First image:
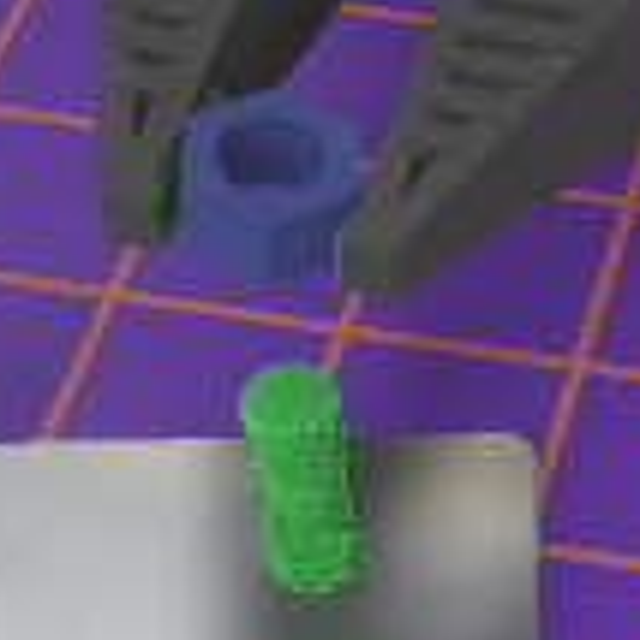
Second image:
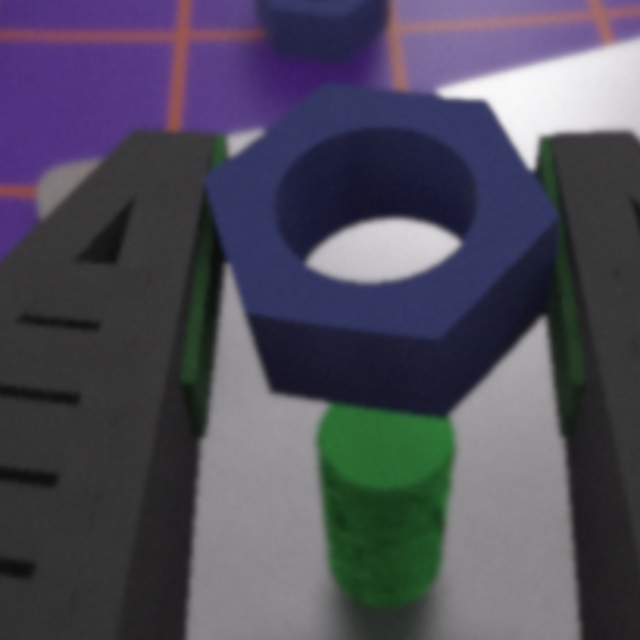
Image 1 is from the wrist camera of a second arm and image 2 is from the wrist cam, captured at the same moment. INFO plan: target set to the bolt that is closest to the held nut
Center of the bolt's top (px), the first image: [289, 396]
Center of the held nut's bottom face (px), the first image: [272, 222]
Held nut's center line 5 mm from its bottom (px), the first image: [271, 182]
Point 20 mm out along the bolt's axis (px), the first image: [266, 249]
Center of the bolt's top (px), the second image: [386, 434]
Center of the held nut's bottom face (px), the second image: [388, 291]
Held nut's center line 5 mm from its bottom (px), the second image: [381, 239]
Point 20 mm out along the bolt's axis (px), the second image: [388, 276]
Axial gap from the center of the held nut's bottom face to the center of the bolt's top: 21.5 mm
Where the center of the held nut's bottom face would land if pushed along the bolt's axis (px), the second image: [386, 459]
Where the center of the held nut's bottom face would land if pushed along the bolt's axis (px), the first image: [296, 381]
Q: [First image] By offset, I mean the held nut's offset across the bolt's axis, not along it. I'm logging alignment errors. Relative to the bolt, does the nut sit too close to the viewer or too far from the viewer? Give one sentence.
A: It sits too far from the viewer.
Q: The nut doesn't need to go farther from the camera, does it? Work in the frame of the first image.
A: No, it doesn't.
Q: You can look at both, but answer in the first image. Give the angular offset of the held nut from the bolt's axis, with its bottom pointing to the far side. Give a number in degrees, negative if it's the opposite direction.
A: 1
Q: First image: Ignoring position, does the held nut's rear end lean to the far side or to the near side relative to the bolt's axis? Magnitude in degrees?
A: Near side, 1 degree
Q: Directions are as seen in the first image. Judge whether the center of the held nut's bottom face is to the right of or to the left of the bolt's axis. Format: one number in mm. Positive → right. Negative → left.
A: 0.9
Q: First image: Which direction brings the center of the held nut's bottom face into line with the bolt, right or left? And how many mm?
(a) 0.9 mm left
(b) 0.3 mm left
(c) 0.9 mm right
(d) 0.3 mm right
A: a
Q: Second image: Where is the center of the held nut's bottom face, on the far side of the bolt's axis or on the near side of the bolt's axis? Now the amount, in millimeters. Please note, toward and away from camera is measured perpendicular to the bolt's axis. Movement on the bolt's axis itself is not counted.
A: Near side, 2.1 mm
